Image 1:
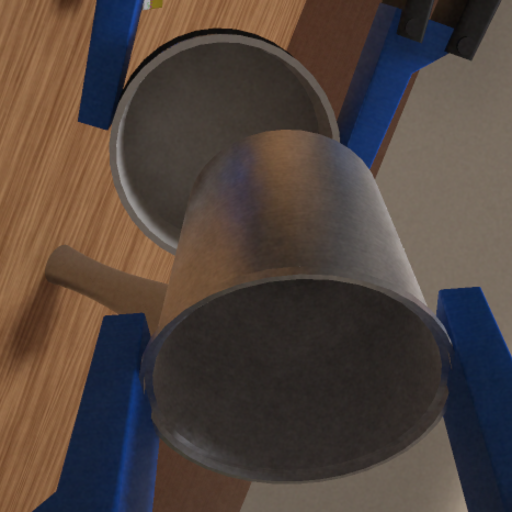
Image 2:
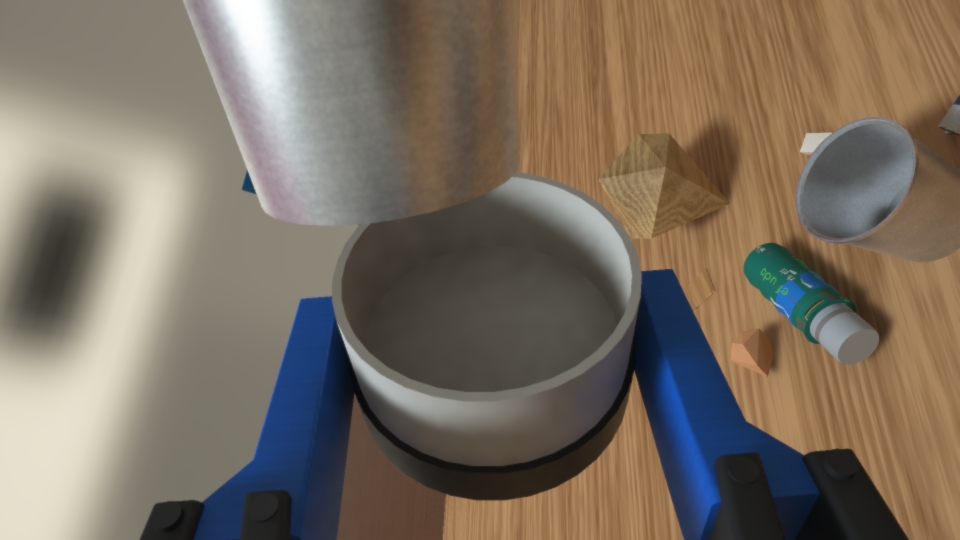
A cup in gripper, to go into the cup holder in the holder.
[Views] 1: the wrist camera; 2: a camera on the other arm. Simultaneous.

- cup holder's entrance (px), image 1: [227, 157]
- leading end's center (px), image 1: [284, 215]
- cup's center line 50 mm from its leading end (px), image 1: [296, 367]
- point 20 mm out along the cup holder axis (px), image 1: [231, 171]
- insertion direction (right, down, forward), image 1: [-0.12, -0.34, 0.93]
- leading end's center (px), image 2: [392, 176]
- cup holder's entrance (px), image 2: [484, 268]
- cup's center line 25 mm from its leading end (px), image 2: [365, 34]
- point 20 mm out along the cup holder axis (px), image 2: [478, 191]
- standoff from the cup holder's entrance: 19.3 mm
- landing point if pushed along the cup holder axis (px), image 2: [407, 249]
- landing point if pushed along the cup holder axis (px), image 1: [275, 198]
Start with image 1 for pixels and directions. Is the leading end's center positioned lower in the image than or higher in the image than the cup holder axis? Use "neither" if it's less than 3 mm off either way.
lower
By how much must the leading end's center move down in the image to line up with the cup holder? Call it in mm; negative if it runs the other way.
-11.4
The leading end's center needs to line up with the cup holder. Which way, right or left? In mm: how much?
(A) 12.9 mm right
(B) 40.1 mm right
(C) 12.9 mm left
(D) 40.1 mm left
C
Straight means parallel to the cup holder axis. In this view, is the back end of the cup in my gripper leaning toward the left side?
Yes
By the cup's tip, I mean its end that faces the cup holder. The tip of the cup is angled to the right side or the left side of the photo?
It is angled to the right side.
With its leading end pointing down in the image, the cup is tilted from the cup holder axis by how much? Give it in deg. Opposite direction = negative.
-22
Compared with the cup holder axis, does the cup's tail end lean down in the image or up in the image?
down
